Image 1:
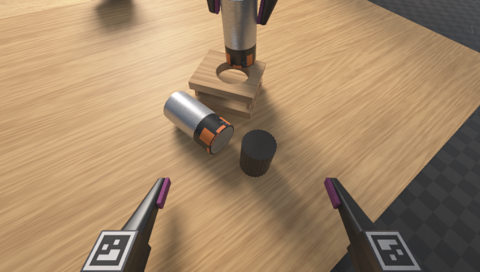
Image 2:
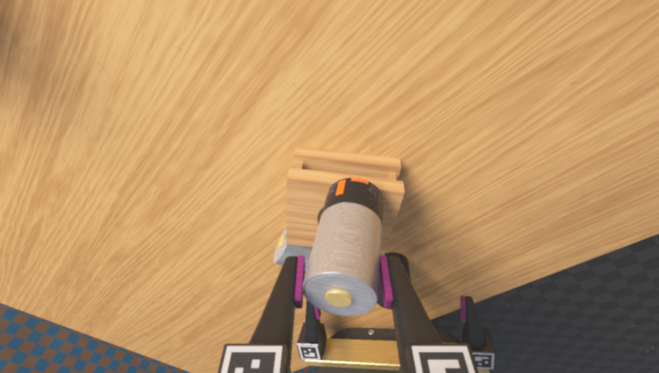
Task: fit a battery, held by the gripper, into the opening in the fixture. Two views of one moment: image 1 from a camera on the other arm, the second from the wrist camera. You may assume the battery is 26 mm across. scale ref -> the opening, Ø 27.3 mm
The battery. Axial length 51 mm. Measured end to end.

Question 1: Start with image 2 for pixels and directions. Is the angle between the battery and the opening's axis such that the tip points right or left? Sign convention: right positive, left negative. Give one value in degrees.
5

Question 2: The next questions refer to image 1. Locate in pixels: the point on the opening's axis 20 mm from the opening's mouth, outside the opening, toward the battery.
(233, 50)

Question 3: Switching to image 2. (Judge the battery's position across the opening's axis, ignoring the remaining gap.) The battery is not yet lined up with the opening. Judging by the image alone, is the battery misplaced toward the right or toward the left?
Toward the right

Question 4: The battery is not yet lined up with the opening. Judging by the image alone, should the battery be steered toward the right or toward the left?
Toward the left

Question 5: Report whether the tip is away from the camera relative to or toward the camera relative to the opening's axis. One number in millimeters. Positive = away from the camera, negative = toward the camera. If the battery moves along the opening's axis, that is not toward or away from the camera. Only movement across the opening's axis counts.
-16.4

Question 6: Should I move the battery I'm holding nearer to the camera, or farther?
I should move it farther.

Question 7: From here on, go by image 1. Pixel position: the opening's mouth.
(232, 72)

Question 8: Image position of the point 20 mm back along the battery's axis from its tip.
(240, 36)

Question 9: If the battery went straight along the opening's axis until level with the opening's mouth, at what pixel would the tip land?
(240, 61)

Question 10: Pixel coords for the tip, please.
(241, 59)

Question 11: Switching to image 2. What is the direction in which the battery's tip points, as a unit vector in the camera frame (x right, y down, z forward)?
[0.17, -0.63, 0.76]

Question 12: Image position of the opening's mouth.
(346, 221)

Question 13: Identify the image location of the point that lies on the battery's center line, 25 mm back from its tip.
(348, 241)

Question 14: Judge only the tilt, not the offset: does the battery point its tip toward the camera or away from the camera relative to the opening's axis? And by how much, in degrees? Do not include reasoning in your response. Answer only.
0°

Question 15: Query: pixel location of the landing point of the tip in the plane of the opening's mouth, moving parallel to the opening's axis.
(355, 196)

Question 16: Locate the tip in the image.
(354, 199)

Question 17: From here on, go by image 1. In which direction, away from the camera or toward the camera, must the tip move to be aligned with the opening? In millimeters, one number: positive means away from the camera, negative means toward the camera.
-15.5

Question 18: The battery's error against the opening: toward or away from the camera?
Away
